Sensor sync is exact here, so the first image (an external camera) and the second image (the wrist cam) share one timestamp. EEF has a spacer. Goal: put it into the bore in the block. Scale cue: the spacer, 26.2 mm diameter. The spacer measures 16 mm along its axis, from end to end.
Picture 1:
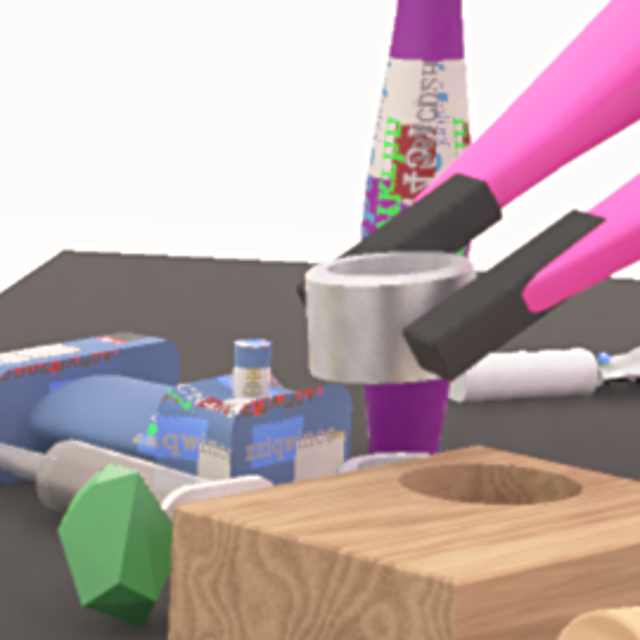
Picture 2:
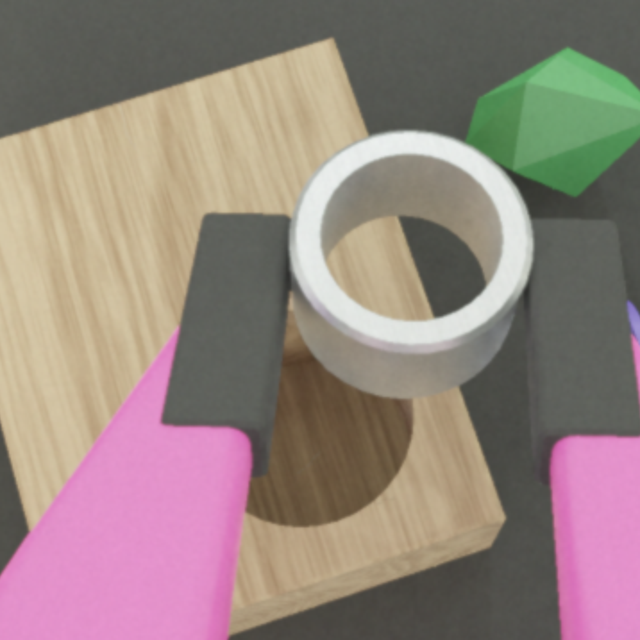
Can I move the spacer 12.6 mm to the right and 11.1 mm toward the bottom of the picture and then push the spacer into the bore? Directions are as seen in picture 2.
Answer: No. That move goes the wrong way. Tilt the spacer's rear end 3° to the left and 5° toward the bottom of the picture, pivoting on its leading end. Move the spacer 12.6 mm to the left and 11.1 mm toward the bottom of the picture. Then guide it straight in.

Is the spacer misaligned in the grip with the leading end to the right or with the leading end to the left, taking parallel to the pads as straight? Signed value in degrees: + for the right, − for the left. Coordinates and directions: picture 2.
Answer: -4
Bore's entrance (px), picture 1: [490, 483]
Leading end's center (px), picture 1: [393, 366]
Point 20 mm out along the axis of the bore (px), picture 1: [498, 359]
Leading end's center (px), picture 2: [403, 292]
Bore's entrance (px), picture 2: [302, 416]
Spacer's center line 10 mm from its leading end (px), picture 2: [408, 258]
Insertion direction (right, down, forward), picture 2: [0.00, 0.28, 0.96]
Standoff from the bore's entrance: 17.2 mm
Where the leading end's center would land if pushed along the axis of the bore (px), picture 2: [401, 331]
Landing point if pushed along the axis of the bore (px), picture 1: [387, 471]

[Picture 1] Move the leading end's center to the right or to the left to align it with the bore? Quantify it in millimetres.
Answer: 16.0 mm right

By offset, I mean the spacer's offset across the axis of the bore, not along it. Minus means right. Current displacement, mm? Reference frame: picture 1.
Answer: 16.0 mm

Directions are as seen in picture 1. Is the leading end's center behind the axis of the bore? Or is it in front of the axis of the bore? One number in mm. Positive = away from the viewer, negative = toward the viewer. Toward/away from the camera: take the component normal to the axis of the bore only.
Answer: 5.1

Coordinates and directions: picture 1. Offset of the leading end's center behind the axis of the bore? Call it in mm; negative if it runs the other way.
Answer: 5.1
